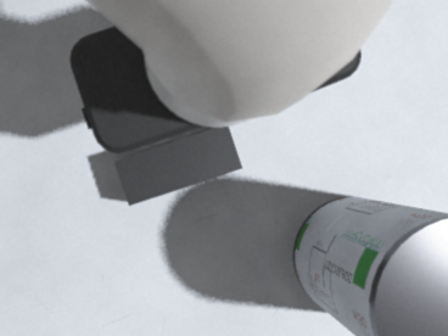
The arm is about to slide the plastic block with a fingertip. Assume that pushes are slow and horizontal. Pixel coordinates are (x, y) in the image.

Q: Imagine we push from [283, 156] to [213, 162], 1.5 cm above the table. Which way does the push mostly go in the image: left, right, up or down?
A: left

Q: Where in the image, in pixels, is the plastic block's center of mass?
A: [177, 164]

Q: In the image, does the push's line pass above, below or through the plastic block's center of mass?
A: Through it

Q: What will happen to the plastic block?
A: It slides along with almost no turn.
